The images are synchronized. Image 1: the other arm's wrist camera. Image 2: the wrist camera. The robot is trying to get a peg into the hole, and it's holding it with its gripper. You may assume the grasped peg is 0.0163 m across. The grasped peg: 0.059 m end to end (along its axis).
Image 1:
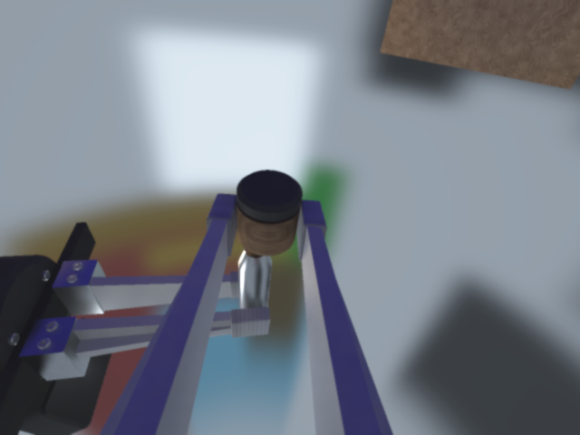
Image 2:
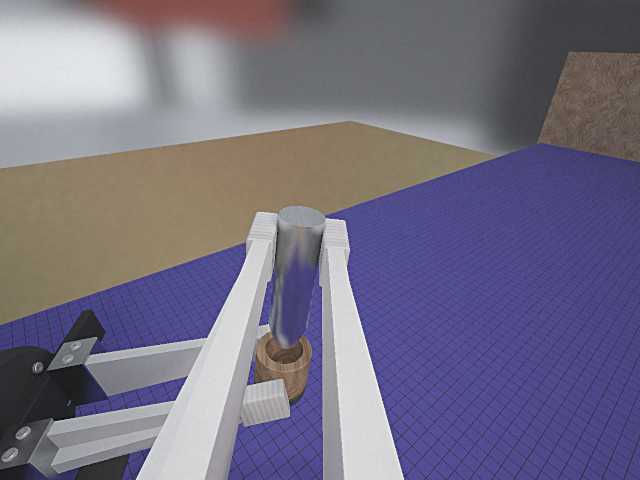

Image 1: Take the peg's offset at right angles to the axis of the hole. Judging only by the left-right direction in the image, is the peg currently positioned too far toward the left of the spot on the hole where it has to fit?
Yes
